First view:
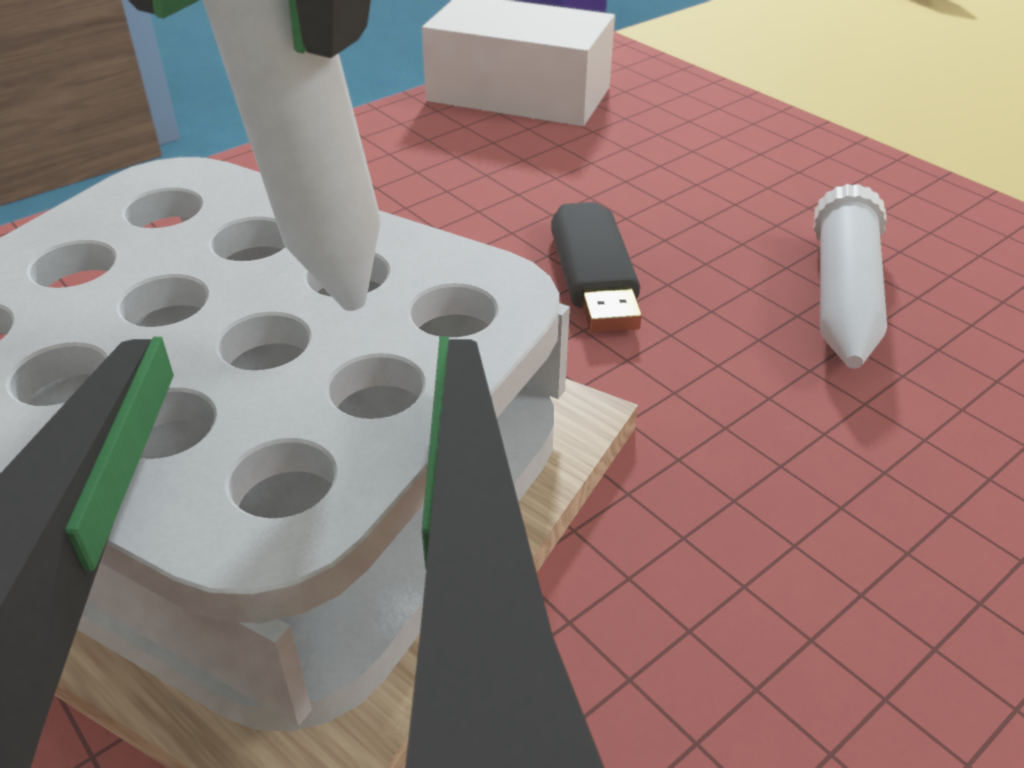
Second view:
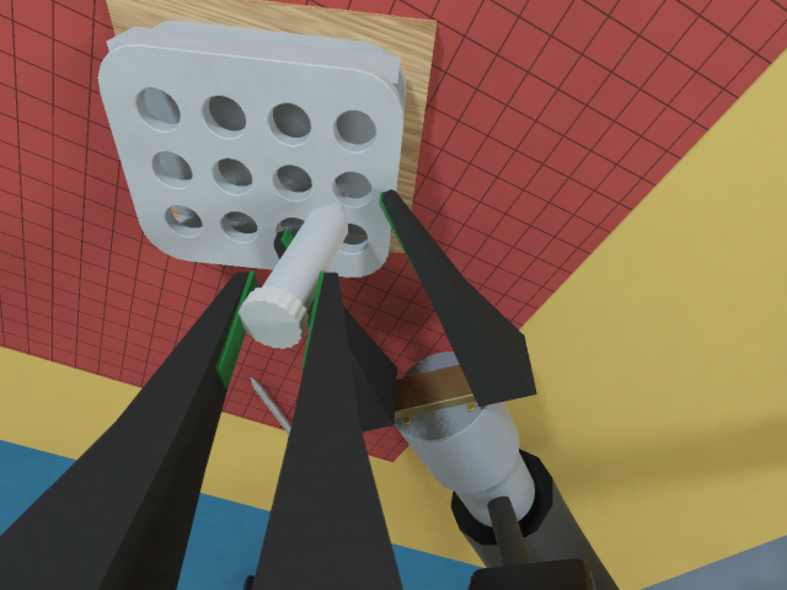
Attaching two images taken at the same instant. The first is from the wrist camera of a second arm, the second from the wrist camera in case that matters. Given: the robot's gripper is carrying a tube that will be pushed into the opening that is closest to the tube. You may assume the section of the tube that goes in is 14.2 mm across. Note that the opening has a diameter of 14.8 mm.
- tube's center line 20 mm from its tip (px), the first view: (318, 183)
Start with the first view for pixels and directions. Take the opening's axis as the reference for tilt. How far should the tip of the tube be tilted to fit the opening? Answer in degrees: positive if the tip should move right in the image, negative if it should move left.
-8°
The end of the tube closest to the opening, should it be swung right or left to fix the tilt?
It should be swung left.
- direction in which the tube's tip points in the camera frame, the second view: [0.21, -0.64, 0.74]
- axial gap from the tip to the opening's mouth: 13.9 mm
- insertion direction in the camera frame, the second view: [0.05, -0.66, 0.75]
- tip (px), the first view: (354, 304)
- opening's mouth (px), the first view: (375, 384)
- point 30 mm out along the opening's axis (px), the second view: (342, 234)
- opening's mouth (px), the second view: (352, 190)
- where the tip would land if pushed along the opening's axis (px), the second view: (344, 187)
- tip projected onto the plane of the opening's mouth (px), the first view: (363, 374)
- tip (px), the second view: (339, 206)
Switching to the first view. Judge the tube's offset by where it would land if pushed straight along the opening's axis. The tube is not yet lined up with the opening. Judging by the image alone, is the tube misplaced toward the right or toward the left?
Toward the left
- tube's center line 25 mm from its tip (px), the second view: (316, 245)
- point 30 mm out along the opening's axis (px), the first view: (356, 220)
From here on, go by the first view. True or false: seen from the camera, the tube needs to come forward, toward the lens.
True
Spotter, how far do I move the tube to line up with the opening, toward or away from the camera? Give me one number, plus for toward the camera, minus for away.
+2.8 mm
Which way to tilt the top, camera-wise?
Toward the camera.
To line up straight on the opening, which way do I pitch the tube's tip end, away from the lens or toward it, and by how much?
Away from the lens, 5°
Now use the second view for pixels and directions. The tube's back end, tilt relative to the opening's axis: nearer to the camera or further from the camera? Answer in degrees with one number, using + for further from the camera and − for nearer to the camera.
+3
